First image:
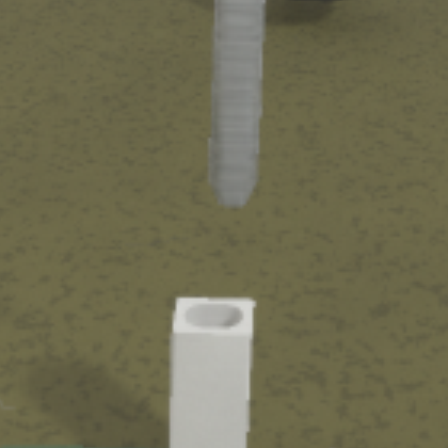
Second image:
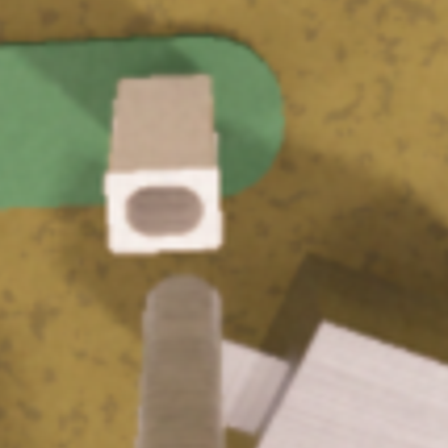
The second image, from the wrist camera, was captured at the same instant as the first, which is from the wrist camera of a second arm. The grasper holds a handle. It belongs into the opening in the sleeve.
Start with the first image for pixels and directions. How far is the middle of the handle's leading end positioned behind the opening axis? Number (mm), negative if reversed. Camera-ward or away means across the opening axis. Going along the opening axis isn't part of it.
0.0

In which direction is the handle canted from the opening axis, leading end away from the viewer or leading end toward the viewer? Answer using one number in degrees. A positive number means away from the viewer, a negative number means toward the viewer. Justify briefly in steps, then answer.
If it were straight, the handle would be seen about 62° from end-on
It's seen about 62° from end-on
Its tail end leans 62 - 62 = 0°
=> 0
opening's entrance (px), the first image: [213, 315]
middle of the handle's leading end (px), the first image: [232, 201]
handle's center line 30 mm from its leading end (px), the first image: [238, 35]
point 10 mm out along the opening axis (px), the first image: [215, 265]
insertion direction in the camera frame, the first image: [-0.07, 0.95, 0.31]
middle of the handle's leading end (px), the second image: [183, 287]
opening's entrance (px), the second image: [163, 211]
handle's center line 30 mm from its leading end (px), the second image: [180, 420]
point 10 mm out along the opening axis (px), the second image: [163, 243]
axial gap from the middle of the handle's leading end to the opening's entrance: 22.5 mm
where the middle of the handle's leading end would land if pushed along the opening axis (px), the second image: [182, 209]
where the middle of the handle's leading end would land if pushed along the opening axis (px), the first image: [227, 315]

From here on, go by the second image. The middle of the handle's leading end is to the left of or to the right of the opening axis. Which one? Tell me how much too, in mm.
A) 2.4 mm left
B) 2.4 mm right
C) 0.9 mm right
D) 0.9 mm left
B
